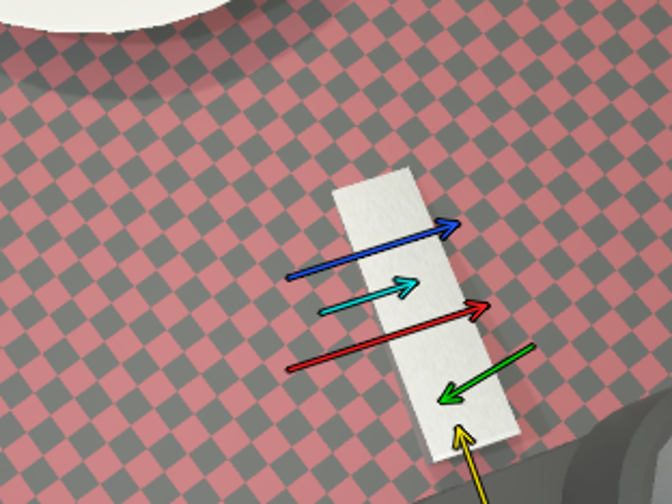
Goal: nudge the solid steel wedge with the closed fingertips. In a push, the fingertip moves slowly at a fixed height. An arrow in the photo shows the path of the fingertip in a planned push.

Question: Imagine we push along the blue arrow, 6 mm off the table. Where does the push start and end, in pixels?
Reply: From (288, 277) to (456, 224)

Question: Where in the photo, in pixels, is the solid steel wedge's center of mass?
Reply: (432, 345)

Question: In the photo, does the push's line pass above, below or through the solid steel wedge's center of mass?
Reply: Above it

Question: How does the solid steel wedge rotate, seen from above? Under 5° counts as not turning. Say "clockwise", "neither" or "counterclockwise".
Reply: clockwise
